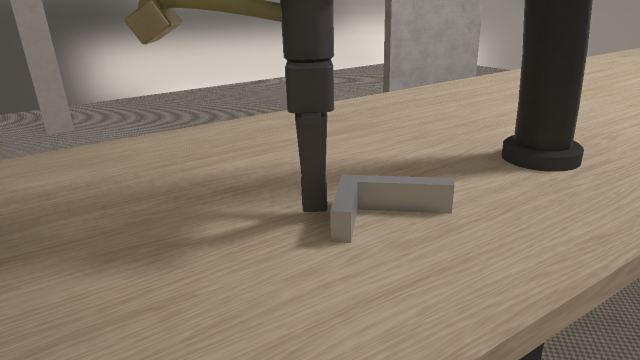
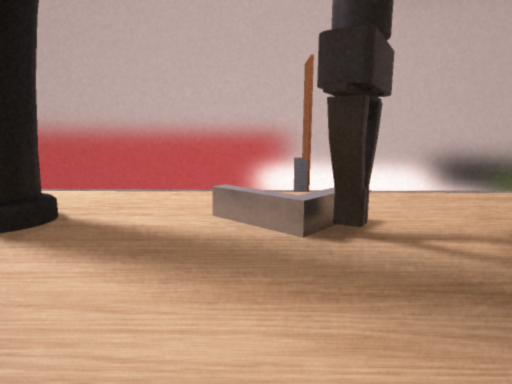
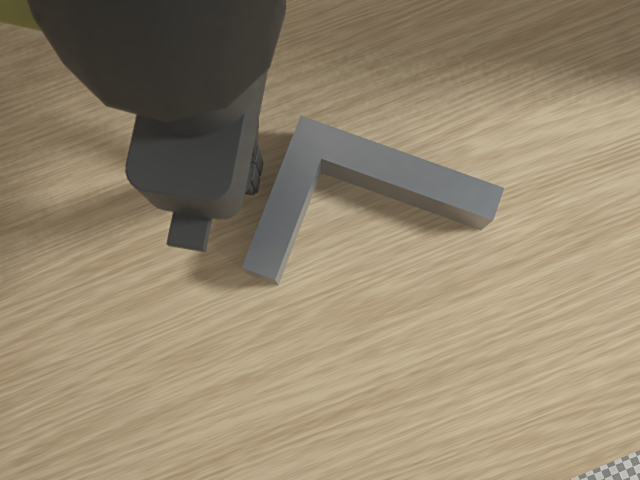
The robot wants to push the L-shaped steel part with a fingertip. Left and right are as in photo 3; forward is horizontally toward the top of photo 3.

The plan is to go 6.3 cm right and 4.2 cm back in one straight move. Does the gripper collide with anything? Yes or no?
Yes
